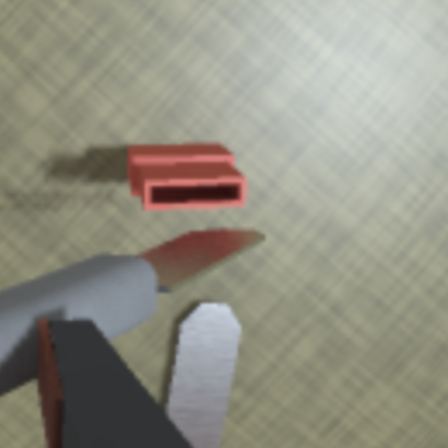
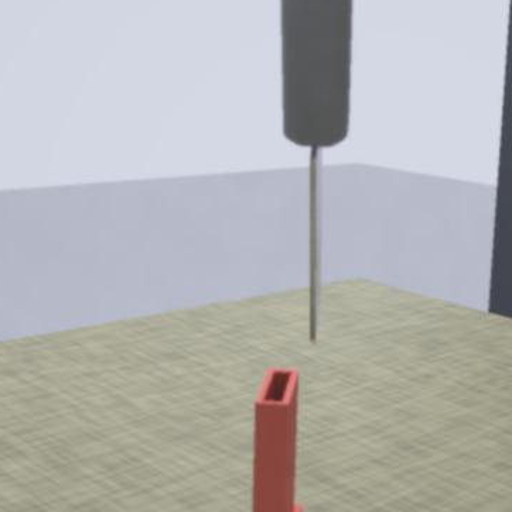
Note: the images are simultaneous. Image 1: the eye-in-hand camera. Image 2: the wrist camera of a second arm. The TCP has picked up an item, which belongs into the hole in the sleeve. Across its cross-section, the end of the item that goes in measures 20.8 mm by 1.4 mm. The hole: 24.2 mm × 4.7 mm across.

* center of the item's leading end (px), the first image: [238, 229]
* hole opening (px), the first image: [195, 193]
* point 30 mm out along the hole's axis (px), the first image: [206, 211]
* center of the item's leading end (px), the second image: [315, 333]
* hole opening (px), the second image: [277, 385]
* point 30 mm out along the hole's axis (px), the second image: [281, 271]
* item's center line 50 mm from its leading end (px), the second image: [316, 181]
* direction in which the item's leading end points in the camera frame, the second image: [-0.03, 0.76, 0.65]
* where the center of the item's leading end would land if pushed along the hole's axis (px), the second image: [314, 374]
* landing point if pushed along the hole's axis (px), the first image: [232, 222]

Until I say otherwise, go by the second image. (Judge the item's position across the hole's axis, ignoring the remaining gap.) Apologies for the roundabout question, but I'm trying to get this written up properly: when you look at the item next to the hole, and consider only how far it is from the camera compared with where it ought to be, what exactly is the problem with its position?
It's too far from the camera

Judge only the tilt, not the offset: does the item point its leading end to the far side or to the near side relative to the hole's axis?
far side

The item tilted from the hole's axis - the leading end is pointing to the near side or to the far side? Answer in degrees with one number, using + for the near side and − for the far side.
-29

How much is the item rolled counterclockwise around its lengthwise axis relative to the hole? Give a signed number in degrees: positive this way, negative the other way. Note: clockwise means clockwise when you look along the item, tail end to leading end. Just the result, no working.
1

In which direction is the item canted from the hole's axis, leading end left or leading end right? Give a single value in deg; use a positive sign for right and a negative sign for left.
2
